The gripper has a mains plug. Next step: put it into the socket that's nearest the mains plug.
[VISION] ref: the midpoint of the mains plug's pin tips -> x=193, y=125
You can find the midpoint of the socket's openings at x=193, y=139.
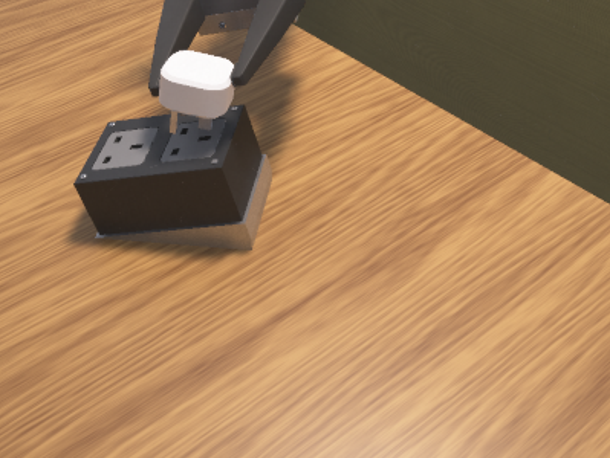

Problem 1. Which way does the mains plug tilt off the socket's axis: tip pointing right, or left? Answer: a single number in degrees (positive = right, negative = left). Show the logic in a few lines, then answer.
Tip at x=193, y=125
30 mm back along its center line: x=197, y=85
If it were straight, that would be at x=178, y=86
The difference has a component of 19.1 px right
At about 1.63 px/mm, that's 19.1 / 1.63 = 11.7 mm
Its rear end leans asin(11.7 / 30) = 23° that way, so its tip points left
Answer: -23

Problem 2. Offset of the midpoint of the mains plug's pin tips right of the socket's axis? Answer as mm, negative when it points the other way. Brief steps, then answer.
Tip at x=193, y=125, socket at x=193, y=139
Gap along the axis ≈ 7.7 mm
Pushed straight in, it lands at x=197, y=135
Its miss has a component of 5.0 px right
Scale that way ≈ 1.58 px/mm
Offset = 5.0 / 1.58 = 3.2 mm
Answer: 3.2
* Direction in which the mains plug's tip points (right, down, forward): [-0.17, 0.82, 0.54]
